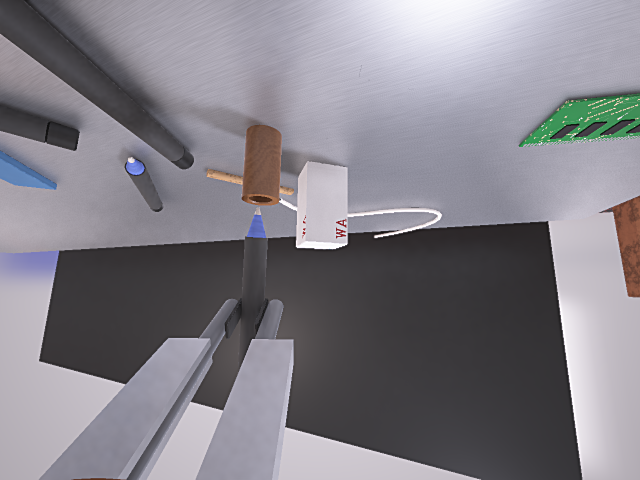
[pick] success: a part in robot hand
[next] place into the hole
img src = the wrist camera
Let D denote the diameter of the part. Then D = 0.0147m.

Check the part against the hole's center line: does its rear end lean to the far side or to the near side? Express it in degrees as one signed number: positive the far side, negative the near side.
10.2
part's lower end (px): (258, 207)
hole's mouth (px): (260, 200)
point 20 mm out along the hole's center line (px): (258, 229)
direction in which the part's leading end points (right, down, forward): [0.06, -1.00, -0.01]
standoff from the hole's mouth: 5 mm
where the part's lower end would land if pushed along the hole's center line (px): (258, 199)
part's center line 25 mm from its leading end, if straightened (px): (255, 245)
